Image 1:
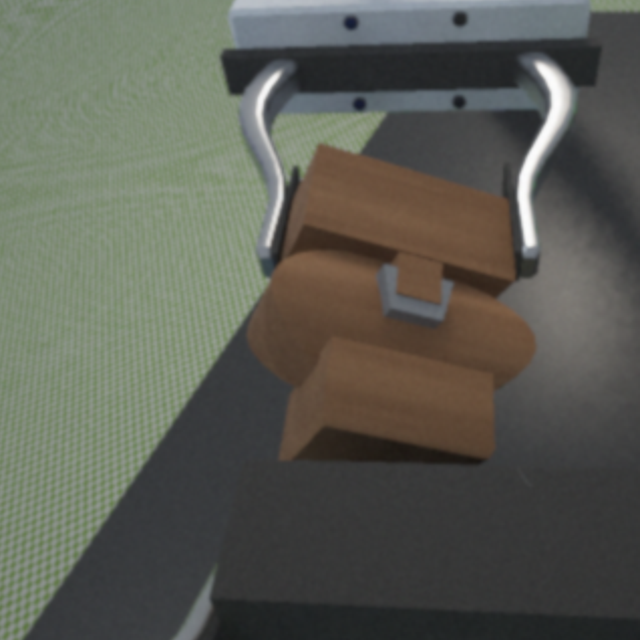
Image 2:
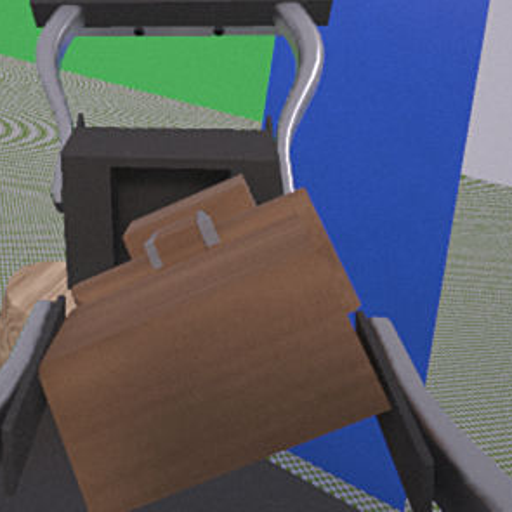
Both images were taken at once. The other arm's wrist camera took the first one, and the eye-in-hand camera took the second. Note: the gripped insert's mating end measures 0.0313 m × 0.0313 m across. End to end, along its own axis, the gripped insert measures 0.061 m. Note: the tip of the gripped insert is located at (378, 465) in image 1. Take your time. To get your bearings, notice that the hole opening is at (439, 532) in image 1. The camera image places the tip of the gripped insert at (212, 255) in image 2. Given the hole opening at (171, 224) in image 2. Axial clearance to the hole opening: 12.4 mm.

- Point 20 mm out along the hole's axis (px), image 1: (438, 427)
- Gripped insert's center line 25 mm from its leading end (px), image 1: (388, 338)
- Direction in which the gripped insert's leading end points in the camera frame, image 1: [-0.08, 0.77, -0.63]
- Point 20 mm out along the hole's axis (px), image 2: (167, 269)
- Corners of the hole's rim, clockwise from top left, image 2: (109, 166), (232, 169), (232, 282), (114, 277)
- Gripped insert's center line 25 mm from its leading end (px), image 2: (210, 293)
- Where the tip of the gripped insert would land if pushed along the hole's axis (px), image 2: (211, 228)
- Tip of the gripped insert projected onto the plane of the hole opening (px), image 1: (373, 532)
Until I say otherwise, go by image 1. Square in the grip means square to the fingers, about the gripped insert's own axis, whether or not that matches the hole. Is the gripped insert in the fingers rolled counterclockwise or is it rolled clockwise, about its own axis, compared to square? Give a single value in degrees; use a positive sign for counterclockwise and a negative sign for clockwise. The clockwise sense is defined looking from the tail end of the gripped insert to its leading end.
24.5
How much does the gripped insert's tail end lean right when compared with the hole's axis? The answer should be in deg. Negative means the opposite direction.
1.1
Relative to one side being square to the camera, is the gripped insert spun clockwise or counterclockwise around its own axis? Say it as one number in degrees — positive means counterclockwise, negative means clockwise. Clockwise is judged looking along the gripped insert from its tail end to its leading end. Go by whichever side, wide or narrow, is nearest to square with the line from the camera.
18.6
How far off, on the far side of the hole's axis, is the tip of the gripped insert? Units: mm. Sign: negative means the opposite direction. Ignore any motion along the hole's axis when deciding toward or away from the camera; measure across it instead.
1.4
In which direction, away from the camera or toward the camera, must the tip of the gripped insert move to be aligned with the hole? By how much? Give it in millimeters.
Toward, 1.4 mm
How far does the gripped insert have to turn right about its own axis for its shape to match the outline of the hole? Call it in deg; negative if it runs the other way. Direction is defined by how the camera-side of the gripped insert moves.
-24.8
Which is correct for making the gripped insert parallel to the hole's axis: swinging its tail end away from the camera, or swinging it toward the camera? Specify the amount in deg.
Away, 16.2°
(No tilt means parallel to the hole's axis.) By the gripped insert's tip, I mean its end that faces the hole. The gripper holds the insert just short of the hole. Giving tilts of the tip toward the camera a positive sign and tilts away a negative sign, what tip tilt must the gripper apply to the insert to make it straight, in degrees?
+16.2°
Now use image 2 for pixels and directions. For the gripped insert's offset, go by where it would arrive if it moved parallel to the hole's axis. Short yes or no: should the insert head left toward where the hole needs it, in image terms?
Yes
